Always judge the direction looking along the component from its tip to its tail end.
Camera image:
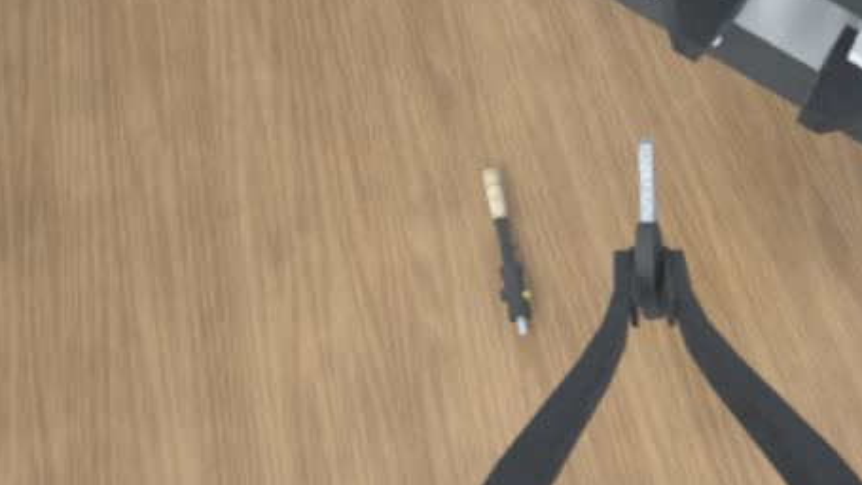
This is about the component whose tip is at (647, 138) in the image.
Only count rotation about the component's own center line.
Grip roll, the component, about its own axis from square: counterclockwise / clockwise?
Clockwise
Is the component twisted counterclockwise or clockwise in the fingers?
Clockwise
